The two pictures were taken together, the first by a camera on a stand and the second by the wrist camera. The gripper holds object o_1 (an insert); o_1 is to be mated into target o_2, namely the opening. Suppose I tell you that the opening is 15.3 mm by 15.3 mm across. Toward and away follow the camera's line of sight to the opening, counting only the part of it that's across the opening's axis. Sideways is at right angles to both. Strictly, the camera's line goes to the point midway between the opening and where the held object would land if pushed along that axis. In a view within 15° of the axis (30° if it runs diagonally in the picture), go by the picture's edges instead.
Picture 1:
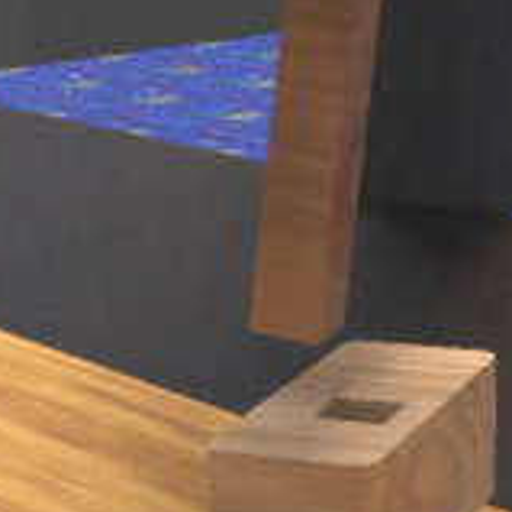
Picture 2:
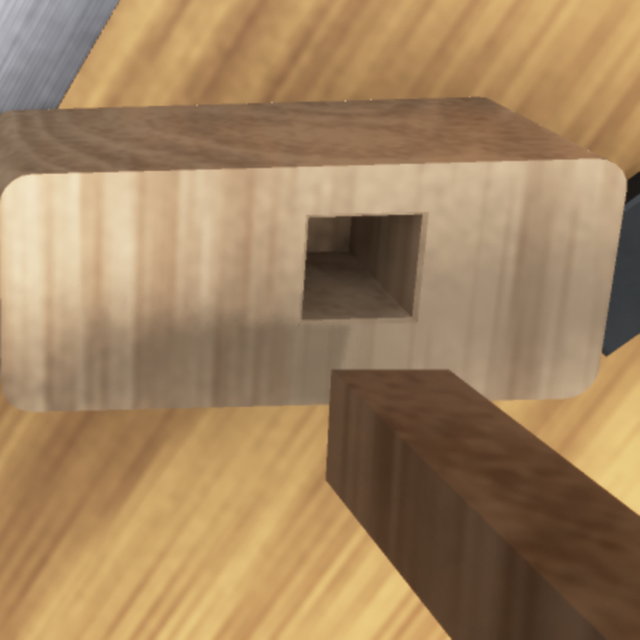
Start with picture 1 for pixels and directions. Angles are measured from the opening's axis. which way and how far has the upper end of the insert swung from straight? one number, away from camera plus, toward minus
-4°
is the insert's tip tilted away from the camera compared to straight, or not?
yes
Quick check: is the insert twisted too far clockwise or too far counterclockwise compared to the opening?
clockwise
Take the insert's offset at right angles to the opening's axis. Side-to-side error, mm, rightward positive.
-12.5 mm
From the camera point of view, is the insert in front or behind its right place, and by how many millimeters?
Behind, 7.0 mm
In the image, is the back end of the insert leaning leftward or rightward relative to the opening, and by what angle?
Rightward, 7°
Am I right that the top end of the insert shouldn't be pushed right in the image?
Yes
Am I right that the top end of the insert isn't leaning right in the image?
No
